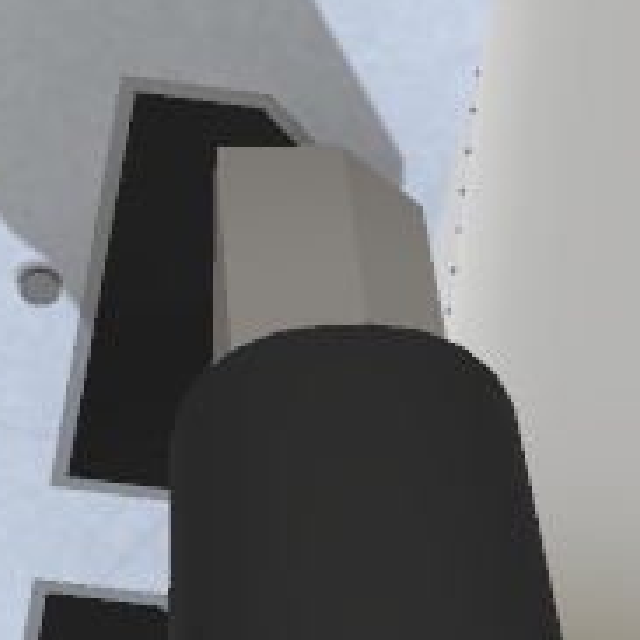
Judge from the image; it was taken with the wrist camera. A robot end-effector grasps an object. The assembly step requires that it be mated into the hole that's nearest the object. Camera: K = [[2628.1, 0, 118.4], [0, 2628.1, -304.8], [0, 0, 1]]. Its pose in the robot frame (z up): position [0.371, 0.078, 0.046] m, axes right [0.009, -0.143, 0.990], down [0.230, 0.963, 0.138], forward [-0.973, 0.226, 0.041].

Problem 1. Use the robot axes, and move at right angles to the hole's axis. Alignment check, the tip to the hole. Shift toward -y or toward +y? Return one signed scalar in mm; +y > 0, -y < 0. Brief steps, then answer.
Move to the right ≈ -5.2 mm, along [0.05, -0.18, 0.98]
Move further from the camera ≈ -1.2 mm, along [-0.23, 0.95, 0.19]
y: -5.2 × -0.18 + -1.2 × 0.95 = -0.2 mm
=> -0.2

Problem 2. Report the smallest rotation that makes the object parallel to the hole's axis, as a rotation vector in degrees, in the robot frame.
[0, 2, 0]

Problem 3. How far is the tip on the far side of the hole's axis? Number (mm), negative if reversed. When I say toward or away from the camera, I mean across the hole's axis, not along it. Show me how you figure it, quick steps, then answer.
Tip at (313, 342), hole at (201, 304)
Gap along the axis ≈ 1.4 mm
Pushed straight in, it lands at (311, 323)
Its miss has a component of 20.6 px further from the camera
Scale that way ≈ 16.68 px/mm
Offset = 20.6 / 16.68 = 1.2 mm
=> 1.2

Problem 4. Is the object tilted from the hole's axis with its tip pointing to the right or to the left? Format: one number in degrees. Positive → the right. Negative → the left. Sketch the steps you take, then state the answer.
Tip at (313, 342)
10 mm back along its center line: (330, 498)
If it were straight, that would be at (322, 497)
The difference has a component of 8.3 px to the right
At about 23.13 px/mm, that's 8.3 / 23.13 = 0.4 mm
Its back end leans asin(0.4 / 10) = 2° that way, so its tip points to the left
=> -2

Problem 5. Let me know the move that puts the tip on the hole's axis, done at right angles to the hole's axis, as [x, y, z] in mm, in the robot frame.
[0.1, -0.2, -5.3]

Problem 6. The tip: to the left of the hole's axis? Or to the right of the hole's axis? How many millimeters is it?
right, 5.2 mm

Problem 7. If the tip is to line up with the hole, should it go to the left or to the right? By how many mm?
left, 5.2 mm

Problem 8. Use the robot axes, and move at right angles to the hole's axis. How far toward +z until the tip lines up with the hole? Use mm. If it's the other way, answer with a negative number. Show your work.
Move to the right ≈ -5.2 mm, along [0.05, -0.18, 0.98]
Move further from the camera ≈ -1.2 mm, along [-0.23, 0.95, 0.19]
z: -5.2 × 0.98 + -1.2 × 0.19 = -5.3 mm
=> -5.3

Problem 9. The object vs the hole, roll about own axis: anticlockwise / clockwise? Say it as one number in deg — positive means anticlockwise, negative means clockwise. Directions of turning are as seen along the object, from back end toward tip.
8

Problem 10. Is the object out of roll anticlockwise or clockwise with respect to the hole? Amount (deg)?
anticlockwise, 8 degrees

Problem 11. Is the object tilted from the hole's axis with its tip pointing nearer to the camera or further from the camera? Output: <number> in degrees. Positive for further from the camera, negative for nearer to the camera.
0

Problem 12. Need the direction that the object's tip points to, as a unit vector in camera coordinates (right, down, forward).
[-0.01, -0.46, 0.89]
